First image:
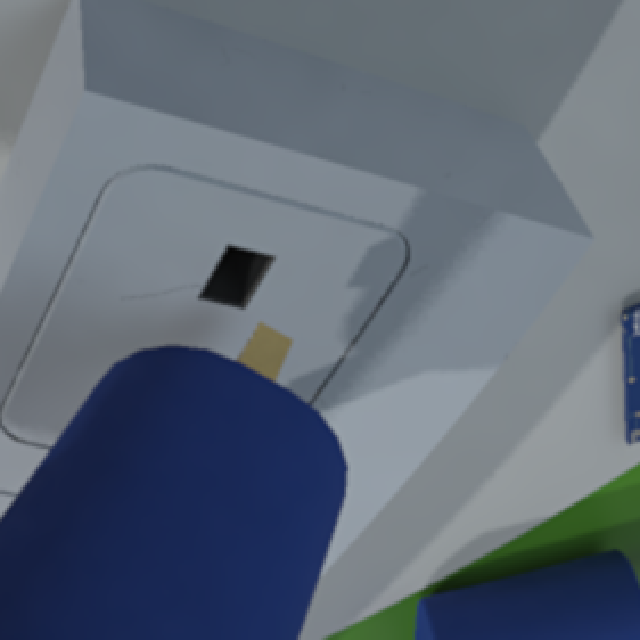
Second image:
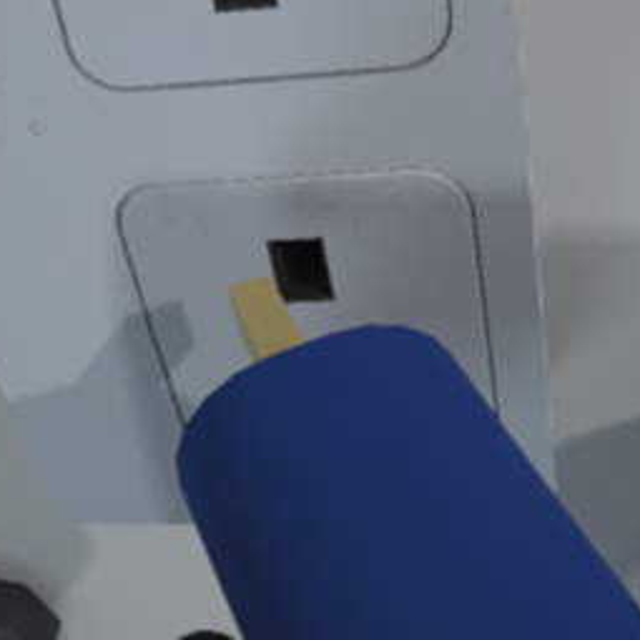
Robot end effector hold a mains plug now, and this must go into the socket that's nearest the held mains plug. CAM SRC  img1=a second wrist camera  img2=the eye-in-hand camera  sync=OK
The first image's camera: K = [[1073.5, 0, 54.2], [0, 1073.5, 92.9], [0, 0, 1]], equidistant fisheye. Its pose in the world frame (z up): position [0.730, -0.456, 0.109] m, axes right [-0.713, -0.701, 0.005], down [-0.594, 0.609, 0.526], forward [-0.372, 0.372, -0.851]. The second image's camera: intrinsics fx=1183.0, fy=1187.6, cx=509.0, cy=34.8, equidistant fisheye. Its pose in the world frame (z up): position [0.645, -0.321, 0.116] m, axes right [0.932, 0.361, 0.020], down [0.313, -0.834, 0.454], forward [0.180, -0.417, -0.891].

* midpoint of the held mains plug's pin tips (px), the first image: [219, 418]
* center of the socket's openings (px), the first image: [195, 346]
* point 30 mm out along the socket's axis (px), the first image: [227, 568]
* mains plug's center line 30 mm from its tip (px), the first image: [123, 603]
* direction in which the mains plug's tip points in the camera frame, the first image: [0.40, -0.32, 0.86]
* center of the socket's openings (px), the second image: [319, 352]
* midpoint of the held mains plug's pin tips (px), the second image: [274, 385]
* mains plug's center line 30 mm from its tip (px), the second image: [395, 610]
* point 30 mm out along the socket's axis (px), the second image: [285, 581]
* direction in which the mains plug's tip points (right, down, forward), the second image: [-0.47, -0.41, 0.79]
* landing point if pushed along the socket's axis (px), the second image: [284, 334]
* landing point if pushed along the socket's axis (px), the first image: [212, 368]

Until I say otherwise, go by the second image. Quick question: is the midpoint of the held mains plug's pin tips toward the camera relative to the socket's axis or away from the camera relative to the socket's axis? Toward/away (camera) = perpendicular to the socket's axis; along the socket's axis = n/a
toward

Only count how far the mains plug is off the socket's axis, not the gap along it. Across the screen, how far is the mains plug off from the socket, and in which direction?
4 mm to the left

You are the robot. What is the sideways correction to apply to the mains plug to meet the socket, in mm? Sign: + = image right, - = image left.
+4 mm

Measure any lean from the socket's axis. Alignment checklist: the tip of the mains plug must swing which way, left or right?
right

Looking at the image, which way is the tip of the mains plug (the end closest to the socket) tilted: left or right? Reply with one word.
left

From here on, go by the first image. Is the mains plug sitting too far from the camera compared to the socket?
Yes

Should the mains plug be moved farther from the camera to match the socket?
No

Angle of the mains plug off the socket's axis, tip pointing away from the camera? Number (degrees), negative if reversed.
+16
